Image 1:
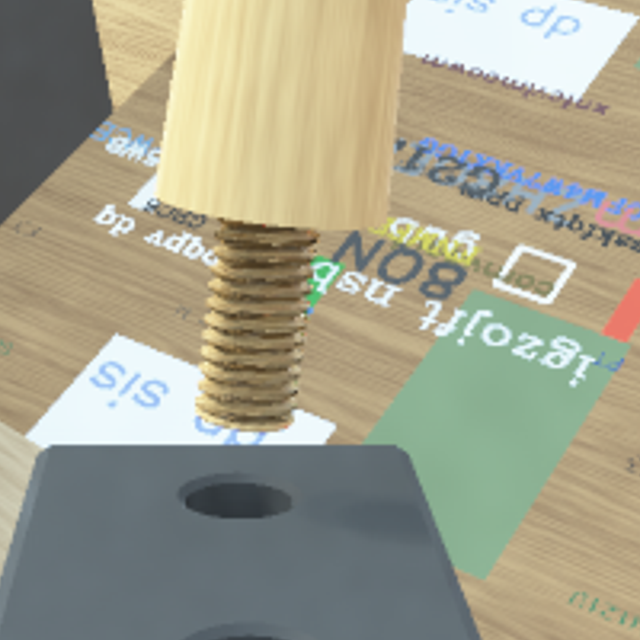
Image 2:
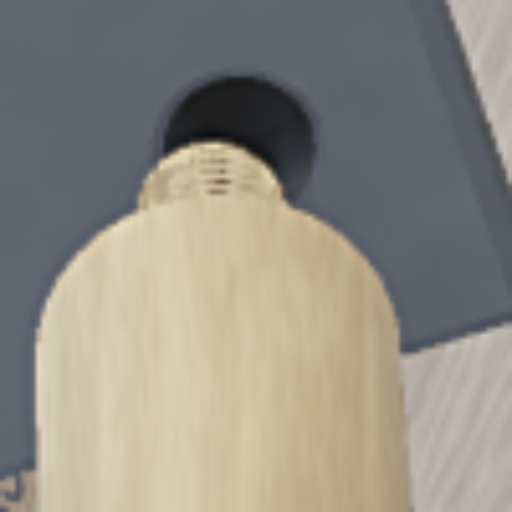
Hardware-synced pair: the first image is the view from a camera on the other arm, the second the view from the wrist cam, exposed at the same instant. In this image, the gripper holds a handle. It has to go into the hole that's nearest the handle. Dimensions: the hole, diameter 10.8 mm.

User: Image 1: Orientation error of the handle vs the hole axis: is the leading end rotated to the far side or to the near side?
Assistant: Near side
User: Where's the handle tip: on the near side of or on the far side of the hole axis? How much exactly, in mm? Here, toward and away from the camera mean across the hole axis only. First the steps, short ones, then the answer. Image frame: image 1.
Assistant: Image 1: leading end at (243,418), hole at (239,494)
Image 2: leading end at (210,208), hole at (239,153)
Let g be the gap along the axis, d the offset away from image 1's camera, and s the offset to the right in image 1
s ≈ 0.3 mm
In image 1 it looks 7.4 mm out along the axis: 0.93 g + 0.37 d = 7.4
In image 2 it looks -1.6 mm across the axis (right is positive): 0.92 d + 0.39 s = -1.6
Solving: g = 8.7 mm, d = -1.9 mm
=> 1.9 mm to the near side
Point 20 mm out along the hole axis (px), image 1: (241,297)
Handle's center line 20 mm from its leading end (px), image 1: (270,209)
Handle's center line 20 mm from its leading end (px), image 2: (218,357)
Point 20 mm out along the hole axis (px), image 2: (229,260)
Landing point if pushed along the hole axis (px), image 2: (216,164)
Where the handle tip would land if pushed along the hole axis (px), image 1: (242,501)
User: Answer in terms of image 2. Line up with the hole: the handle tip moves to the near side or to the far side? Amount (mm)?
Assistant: 1.0 mm to the near side
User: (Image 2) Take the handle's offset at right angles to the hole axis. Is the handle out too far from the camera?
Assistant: Yes
